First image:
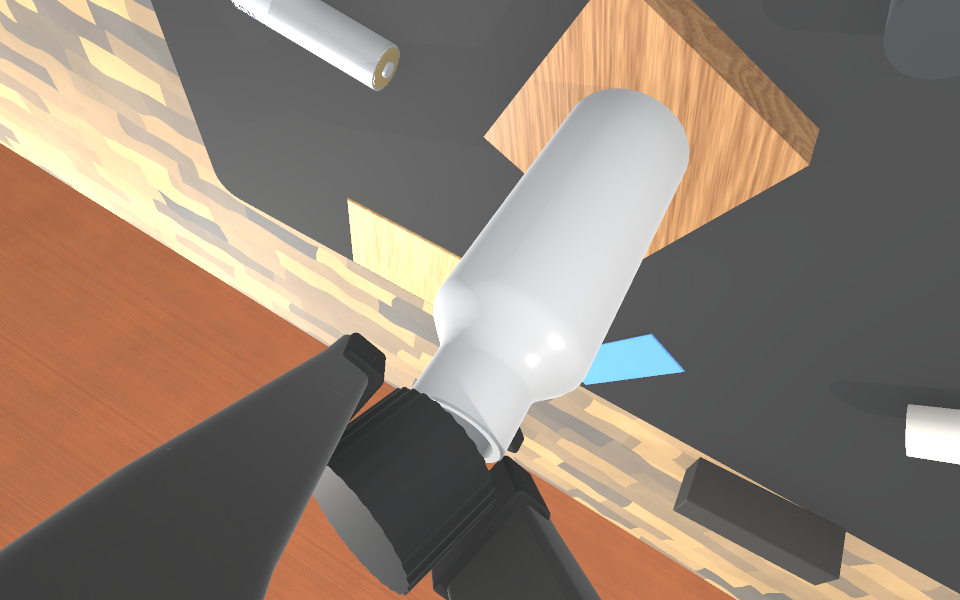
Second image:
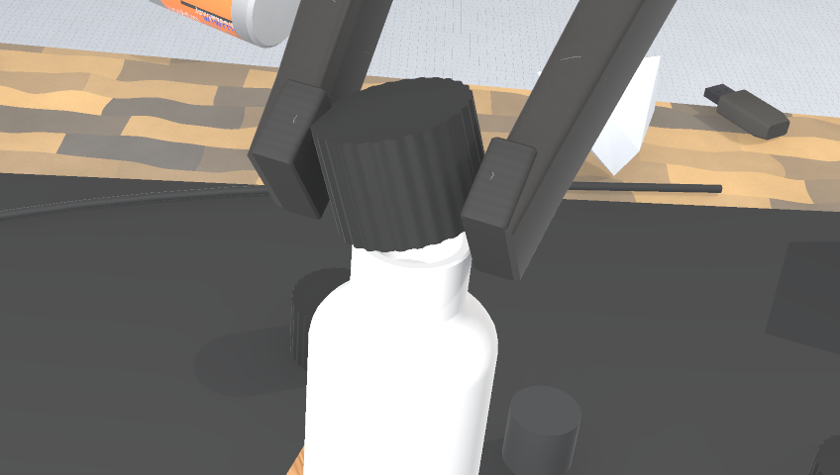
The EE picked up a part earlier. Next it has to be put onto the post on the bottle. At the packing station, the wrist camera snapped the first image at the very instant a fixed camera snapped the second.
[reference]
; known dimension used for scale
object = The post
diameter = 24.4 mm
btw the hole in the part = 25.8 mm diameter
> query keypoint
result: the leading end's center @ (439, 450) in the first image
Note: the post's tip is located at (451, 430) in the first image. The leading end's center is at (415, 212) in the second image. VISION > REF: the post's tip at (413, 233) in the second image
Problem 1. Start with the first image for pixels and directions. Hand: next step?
Swing the part's back end 17 degrees right and 7 degrees away from the camera, pivoting on its leading end. Then guide it straight on.
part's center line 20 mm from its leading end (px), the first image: (362, 516)
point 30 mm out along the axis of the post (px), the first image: (370, 564)
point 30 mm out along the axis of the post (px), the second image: (426, 101)
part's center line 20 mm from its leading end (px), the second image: (393, 120)
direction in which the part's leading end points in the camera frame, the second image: [0.20, 0.87, 0.45]
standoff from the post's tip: 5 mm
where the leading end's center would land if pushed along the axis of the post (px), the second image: (413, 233)
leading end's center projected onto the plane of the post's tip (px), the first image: (451, 430)
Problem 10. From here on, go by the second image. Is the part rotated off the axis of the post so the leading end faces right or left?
right
